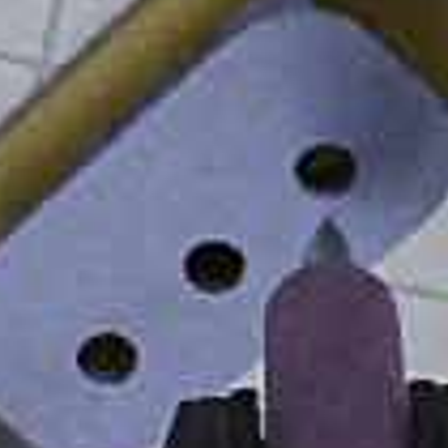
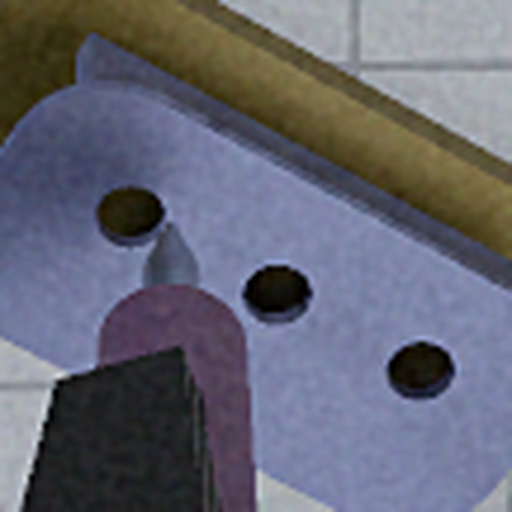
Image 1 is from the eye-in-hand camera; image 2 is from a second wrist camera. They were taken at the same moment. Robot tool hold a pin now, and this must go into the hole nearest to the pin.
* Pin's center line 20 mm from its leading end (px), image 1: x=332, y=331
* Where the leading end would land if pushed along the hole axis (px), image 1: x=326, y=203
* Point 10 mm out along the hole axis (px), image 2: x=133, y=278
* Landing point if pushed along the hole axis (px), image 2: x=169, y=207
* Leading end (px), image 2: x=171, y=224
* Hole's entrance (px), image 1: x=325, y=171
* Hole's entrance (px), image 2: x=130, y=217
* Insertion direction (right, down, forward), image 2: [0.01, -0.33, 0.95]
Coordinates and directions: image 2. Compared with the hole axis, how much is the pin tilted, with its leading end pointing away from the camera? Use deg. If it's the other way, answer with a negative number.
-1
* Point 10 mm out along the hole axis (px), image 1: x=329, y=226
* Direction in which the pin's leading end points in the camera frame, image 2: [0.04, -0.35, 0.94]
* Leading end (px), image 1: x=327, y=219
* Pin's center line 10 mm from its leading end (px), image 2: x=171, y=289
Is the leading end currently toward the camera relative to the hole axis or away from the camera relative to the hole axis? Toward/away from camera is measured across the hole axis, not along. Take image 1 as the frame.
Away
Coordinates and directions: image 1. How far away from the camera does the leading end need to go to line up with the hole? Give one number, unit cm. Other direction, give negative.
-0.36
